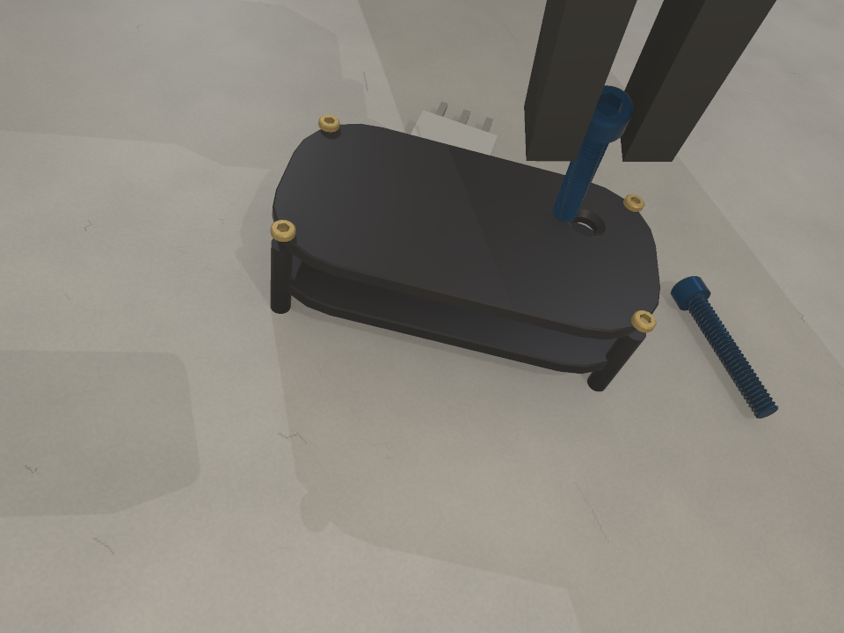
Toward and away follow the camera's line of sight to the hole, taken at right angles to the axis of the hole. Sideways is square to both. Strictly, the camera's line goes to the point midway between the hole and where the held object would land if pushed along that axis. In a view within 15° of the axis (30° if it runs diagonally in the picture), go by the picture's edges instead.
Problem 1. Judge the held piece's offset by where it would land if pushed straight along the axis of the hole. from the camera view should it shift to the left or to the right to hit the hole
to the right

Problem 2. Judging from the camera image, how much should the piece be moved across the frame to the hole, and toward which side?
6.1 mm toward the right

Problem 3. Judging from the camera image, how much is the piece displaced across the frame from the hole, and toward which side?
6.1 mm toward the left

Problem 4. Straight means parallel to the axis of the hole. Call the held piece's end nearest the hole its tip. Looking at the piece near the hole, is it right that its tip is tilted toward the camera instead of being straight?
No

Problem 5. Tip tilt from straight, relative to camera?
22.8° away from the camera.

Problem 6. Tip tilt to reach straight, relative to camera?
22.8° toward the camera.
